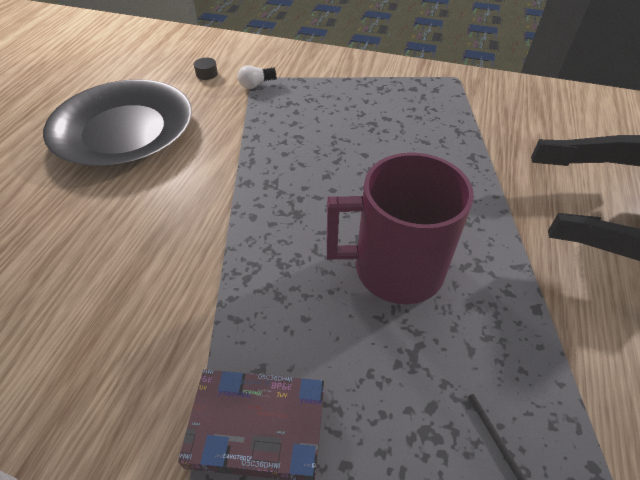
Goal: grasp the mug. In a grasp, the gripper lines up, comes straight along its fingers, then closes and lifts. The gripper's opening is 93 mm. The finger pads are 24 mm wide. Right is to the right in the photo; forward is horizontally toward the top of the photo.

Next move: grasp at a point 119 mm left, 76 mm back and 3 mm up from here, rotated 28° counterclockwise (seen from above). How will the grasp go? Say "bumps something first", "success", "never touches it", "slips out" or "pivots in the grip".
bumps something first
